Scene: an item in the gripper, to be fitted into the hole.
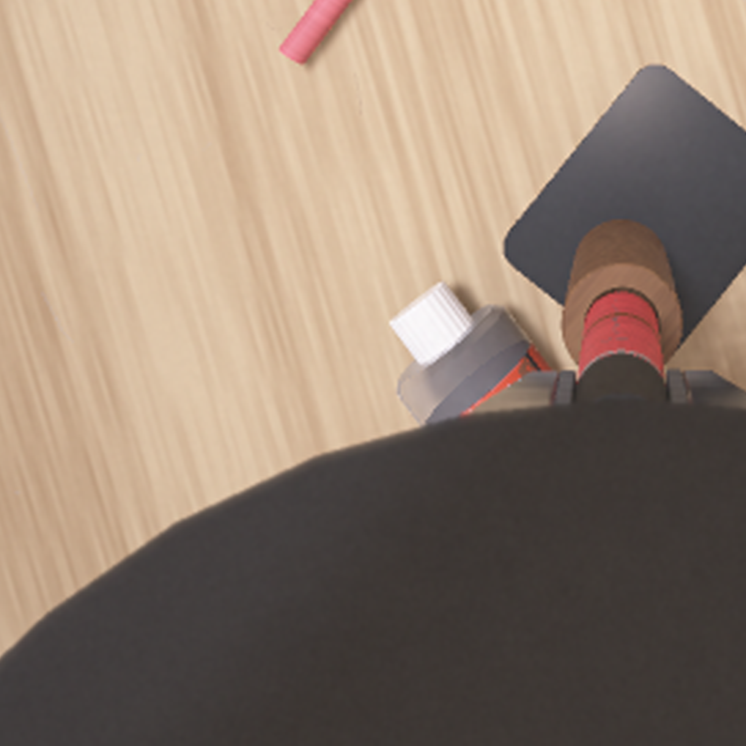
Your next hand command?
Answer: It's lined up and straight, so guide it straight in.
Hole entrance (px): (622, 324)
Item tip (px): (620, 328)
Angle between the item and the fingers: 0.0 deg
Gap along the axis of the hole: 2.3 mm
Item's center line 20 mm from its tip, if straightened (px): (621, 365)
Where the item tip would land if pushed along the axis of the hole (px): (620, 324)
